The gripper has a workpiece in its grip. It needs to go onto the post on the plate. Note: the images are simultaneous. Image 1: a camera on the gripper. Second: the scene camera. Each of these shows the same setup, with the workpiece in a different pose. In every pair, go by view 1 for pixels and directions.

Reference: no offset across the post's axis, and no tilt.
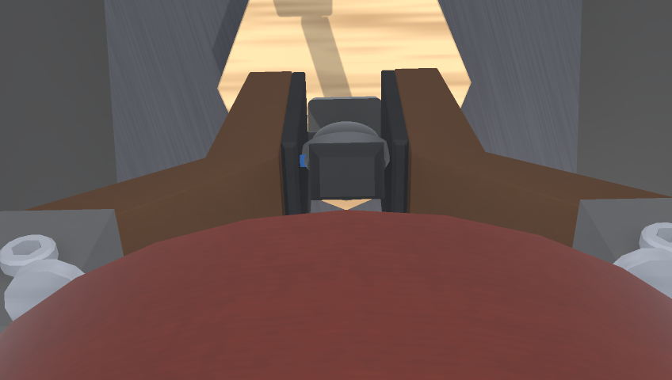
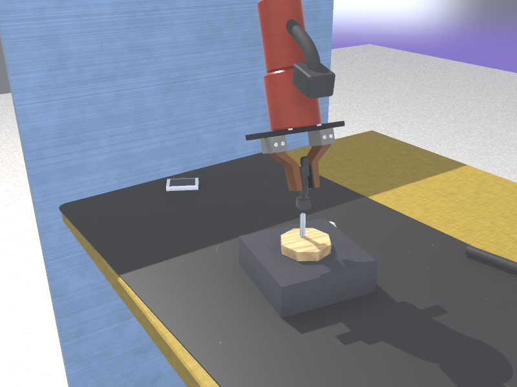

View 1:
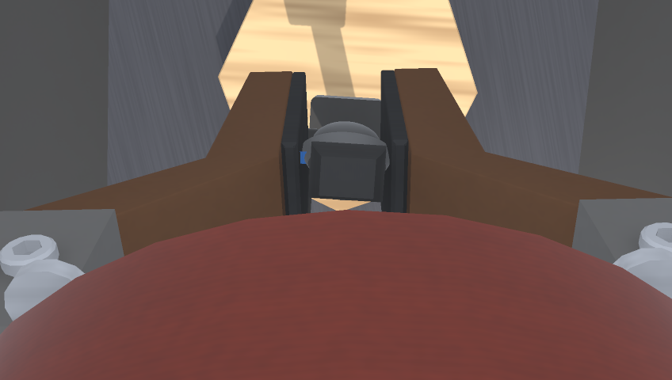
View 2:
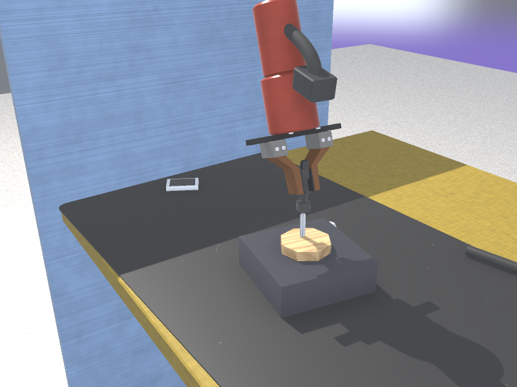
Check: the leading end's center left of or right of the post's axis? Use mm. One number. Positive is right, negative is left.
-0.2
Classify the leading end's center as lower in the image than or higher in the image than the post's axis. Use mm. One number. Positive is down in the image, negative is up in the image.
0.1
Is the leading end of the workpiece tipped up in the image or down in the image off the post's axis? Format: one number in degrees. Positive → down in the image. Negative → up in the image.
0
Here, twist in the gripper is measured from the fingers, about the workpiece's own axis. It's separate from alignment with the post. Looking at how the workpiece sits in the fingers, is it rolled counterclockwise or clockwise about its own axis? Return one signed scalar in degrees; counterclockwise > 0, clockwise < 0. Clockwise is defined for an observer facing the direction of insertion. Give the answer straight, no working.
-5
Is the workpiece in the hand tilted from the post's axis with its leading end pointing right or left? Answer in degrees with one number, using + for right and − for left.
0

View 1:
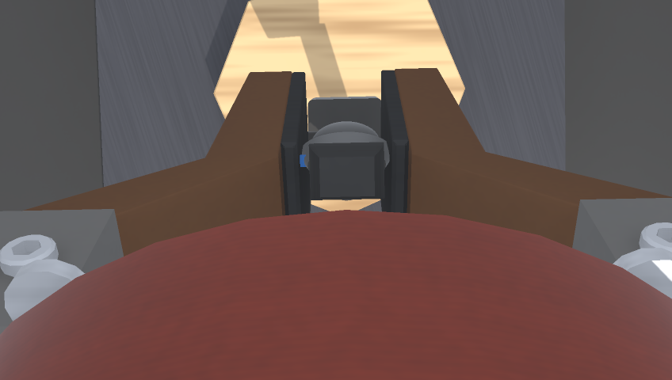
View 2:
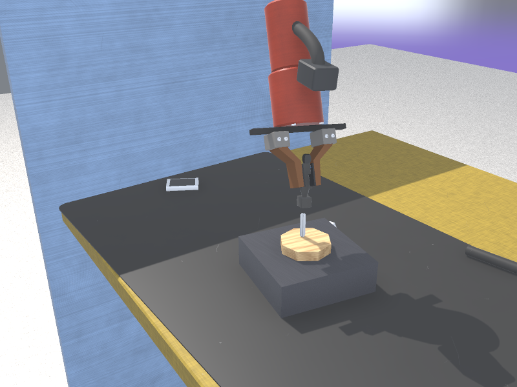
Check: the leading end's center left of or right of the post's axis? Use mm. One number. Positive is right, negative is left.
-2.2
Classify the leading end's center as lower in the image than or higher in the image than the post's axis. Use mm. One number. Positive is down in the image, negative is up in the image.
2.6
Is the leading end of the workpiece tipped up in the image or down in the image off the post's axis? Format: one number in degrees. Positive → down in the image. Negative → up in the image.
-6
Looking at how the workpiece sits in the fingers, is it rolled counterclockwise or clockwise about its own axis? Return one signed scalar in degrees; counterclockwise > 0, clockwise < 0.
0
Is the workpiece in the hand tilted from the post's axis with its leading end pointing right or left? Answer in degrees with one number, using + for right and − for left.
4
